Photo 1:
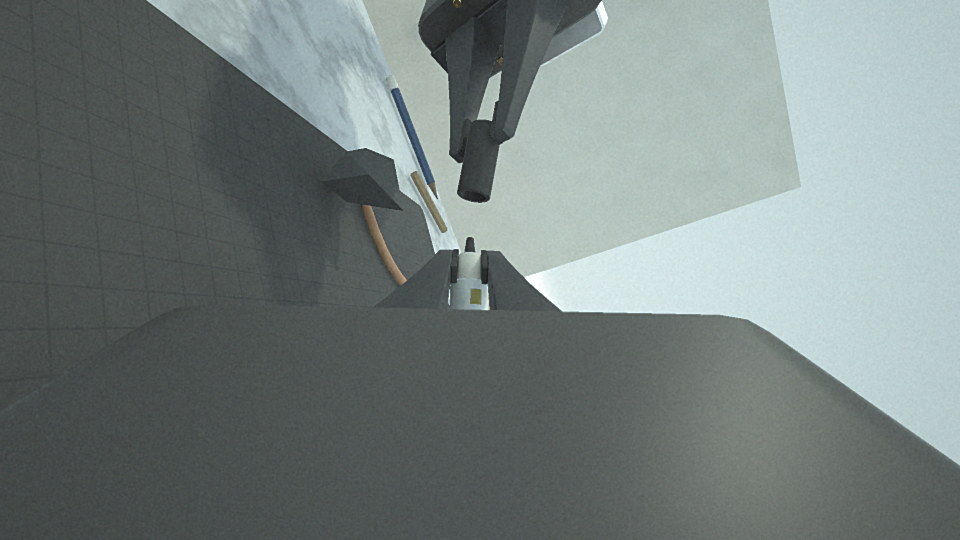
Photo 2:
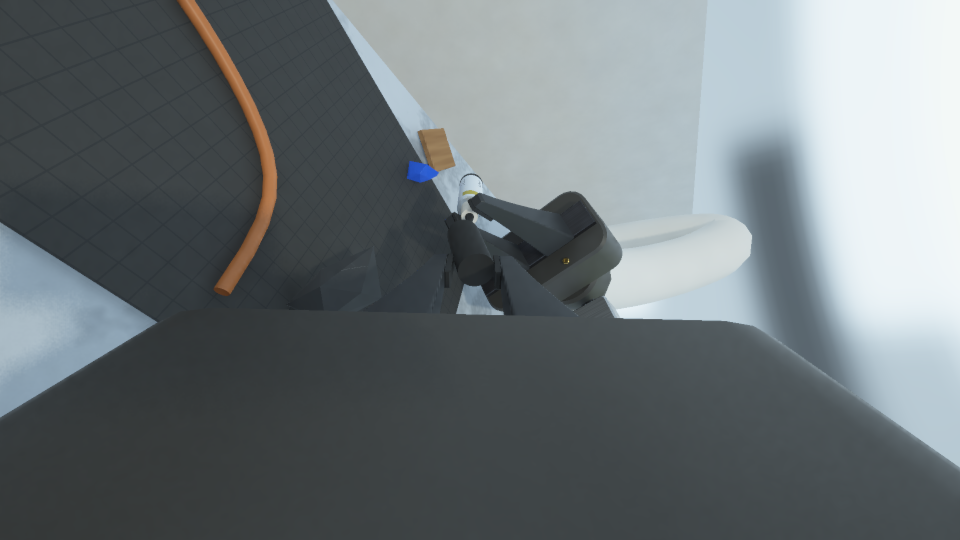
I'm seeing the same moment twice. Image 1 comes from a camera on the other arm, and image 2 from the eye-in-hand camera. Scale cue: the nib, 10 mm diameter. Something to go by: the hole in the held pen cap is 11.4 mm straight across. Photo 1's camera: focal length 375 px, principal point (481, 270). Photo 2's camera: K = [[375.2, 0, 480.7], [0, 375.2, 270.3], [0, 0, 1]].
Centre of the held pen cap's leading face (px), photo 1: (473, 196)
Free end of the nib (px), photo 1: (470, 238)
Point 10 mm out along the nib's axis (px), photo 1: (470, 216)
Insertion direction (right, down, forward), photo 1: [-0.01, 0.96, -0.30]
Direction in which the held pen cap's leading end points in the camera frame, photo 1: [-0.17, 0.97, -0.17]
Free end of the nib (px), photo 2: (469, 222)
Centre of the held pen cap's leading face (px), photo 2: (462, 234)
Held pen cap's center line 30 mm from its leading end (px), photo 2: (475, 266)
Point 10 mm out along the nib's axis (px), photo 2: (468, 231)
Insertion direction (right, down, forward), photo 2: [0.00, -0.53, 0.85]
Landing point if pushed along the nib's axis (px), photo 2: (464, 215)
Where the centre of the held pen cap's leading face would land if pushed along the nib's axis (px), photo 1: (472, 242)

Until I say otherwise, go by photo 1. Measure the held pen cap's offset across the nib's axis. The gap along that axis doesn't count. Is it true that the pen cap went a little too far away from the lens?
Yes

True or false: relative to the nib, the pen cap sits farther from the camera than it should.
True

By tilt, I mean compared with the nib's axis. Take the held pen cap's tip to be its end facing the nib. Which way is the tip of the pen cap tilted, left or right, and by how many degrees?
Left, 8.9 degrees

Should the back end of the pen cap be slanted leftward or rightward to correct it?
It should be slanted leftward.

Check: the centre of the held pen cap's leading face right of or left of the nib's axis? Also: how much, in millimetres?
Right, 1.0 mm

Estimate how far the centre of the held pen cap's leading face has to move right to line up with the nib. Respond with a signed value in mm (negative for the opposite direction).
-1.0

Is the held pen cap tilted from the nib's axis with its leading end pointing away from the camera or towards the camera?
Away

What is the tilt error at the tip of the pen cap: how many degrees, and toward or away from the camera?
7.4° away from the camera

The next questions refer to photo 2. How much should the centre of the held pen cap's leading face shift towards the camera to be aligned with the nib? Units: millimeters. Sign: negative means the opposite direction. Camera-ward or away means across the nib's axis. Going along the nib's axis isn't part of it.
-4.1

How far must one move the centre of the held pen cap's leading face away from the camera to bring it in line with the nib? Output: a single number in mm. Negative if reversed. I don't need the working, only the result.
4.1

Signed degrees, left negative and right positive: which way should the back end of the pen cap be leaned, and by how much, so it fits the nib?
-11.5°

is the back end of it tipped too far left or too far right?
right
